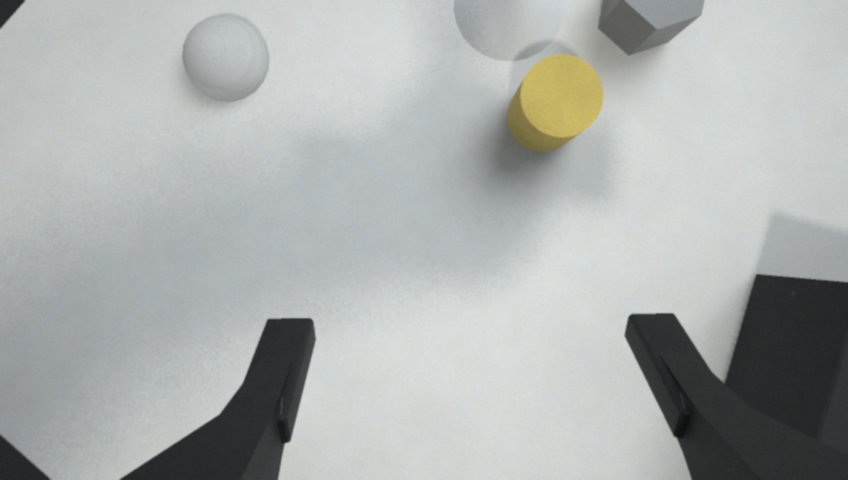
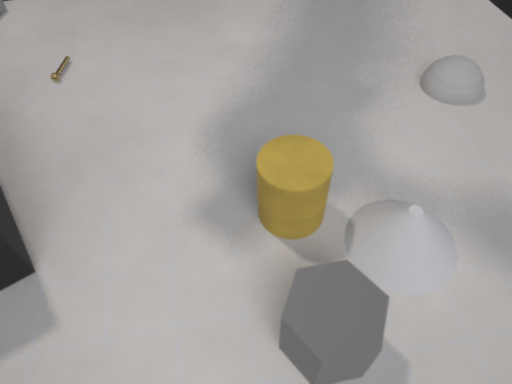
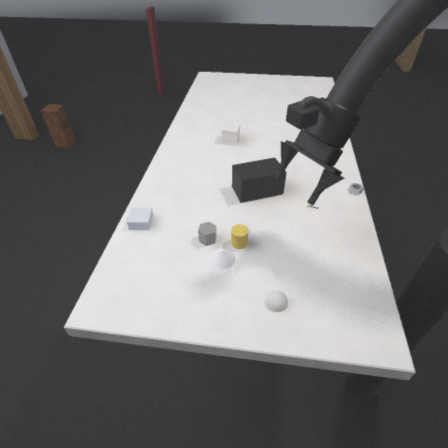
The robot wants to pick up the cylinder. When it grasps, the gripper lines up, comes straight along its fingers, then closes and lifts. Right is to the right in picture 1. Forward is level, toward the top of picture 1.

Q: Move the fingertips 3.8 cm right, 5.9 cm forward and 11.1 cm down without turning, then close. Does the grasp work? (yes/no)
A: no

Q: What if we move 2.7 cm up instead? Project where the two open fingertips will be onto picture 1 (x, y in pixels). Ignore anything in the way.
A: [285, 352] and [680, 346]

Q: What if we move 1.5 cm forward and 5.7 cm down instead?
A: [349, 257] and [562, 254]
